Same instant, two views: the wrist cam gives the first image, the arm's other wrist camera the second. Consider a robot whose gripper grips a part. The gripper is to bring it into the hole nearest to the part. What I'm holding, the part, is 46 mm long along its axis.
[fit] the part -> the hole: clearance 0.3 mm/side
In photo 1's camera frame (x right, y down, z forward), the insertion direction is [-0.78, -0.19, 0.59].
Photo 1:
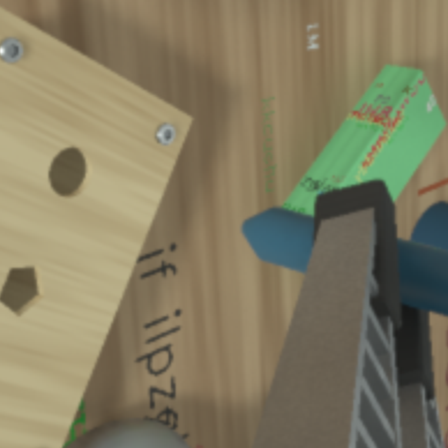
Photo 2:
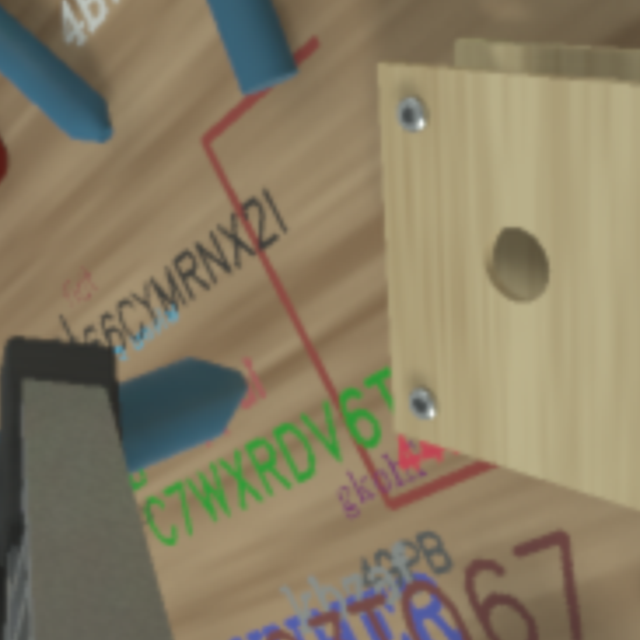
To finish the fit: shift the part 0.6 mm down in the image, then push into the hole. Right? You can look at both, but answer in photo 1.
Not yet. That move goes the wrong way. Shift the part 0.6 mm up in the image. Then push it straight in.
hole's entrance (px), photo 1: (70, 172)
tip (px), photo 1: (248, 227)
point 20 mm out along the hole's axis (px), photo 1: (145, 193)
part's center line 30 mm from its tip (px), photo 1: (410, 273)
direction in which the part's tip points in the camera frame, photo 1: [-0.79, -0.19, 0.58]
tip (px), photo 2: (237, 382)
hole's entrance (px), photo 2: (516, 265)
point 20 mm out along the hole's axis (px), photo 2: (397, 315)
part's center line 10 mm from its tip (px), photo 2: (160, 414)
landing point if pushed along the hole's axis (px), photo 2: (520, 263)
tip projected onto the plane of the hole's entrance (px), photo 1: (71, 175)
